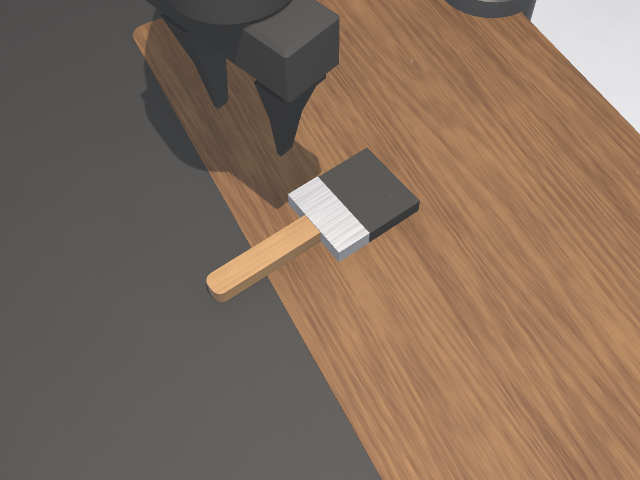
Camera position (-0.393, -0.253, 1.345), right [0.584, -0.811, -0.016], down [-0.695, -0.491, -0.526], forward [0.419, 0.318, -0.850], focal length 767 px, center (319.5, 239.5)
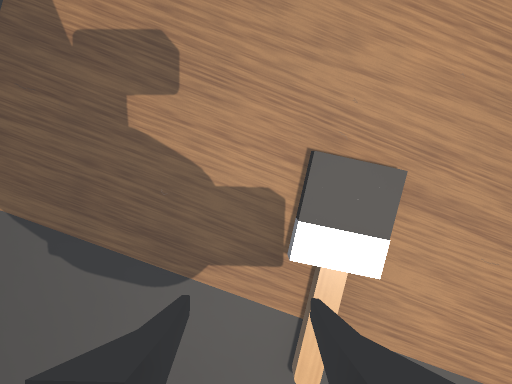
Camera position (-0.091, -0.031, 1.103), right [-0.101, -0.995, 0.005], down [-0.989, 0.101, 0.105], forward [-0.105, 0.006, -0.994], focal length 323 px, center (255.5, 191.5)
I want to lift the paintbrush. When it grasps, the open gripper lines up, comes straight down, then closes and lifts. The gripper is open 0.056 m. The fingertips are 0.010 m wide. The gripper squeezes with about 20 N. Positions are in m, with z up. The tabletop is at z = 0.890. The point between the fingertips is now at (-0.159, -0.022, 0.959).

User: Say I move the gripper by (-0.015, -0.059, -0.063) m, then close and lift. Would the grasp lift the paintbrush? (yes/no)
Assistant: yes

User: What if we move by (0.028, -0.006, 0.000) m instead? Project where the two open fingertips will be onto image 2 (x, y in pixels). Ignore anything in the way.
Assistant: (195, 244) and (319, 247)

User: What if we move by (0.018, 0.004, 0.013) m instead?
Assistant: (169, 278) and (303, 281)
